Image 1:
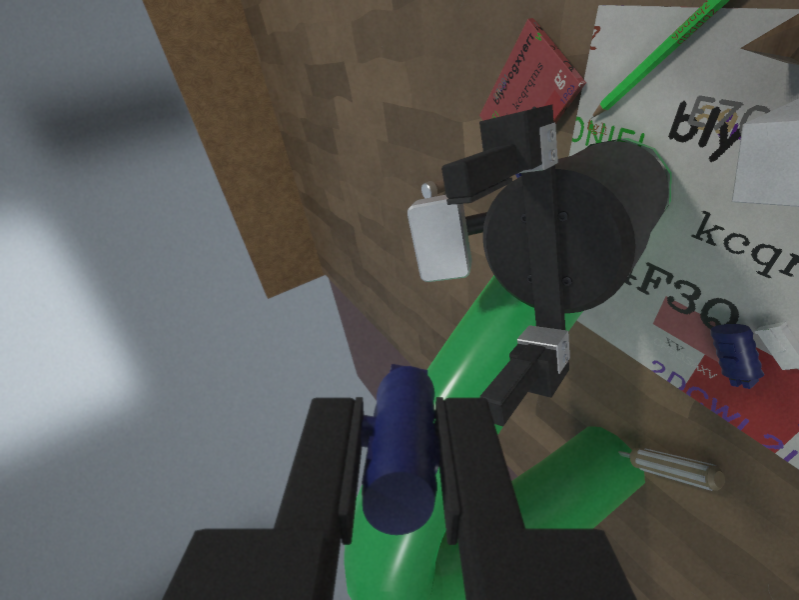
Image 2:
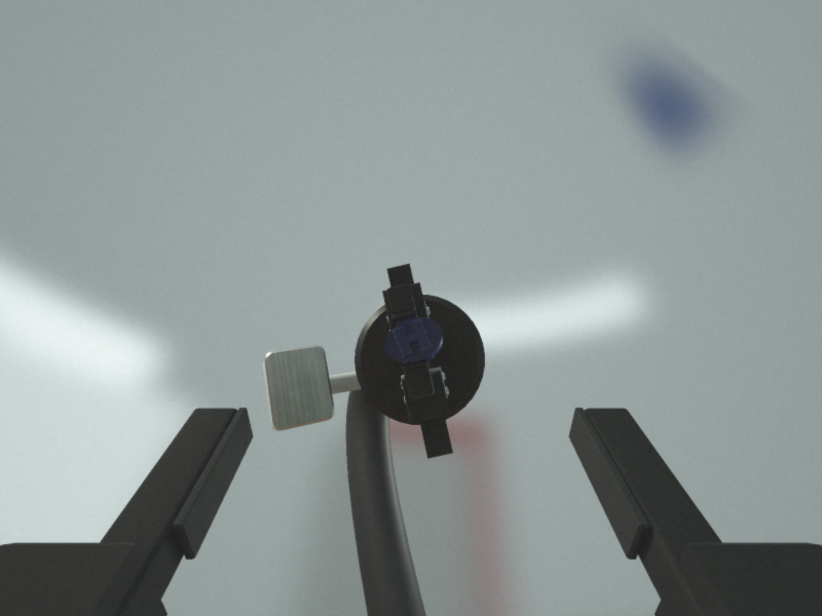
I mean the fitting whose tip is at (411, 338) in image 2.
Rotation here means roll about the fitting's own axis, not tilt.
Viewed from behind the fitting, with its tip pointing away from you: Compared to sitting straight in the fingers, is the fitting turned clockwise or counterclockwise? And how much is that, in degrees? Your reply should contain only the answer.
10° clockwise
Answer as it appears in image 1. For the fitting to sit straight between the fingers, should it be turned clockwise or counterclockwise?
counterclockwise
